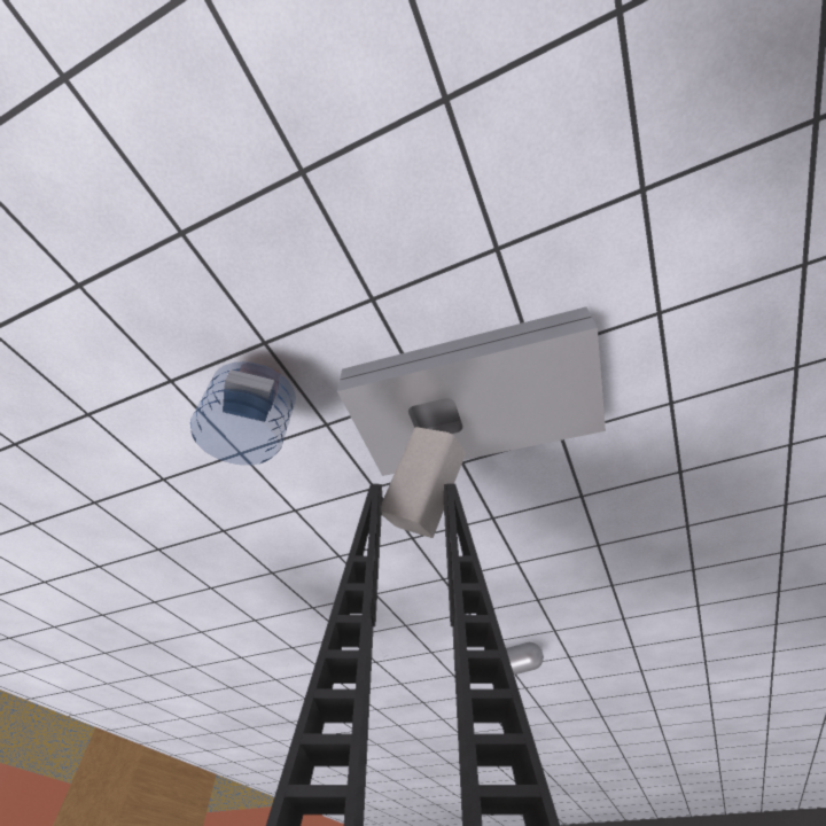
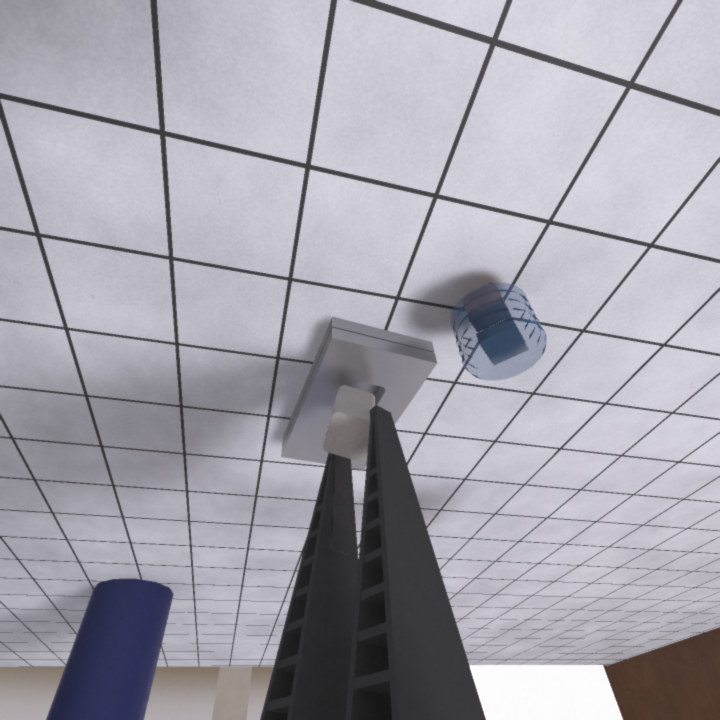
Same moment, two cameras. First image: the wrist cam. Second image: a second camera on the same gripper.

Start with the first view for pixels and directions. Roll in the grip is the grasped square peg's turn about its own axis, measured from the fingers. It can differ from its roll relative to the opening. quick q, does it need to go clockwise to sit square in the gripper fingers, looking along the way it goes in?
yes
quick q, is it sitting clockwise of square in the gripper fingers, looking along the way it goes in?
no
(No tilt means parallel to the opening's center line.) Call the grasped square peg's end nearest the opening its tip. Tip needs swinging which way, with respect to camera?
Away from the camera.
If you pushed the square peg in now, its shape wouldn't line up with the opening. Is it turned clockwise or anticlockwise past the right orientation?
It's turned anticlockwise past it.
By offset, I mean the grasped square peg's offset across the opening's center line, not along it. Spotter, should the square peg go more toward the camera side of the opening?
Yes
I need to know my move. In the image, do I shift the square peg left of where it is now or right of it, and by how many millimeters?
Left of it, 1.1 mm
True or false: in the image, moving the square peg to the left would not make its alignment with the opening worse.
True
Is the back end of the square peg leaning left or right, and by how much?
Left, 23°
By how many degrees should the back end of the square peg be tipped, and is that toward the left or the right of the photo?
23°, toward the right.
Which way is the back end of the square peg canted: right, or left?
It's canted left.
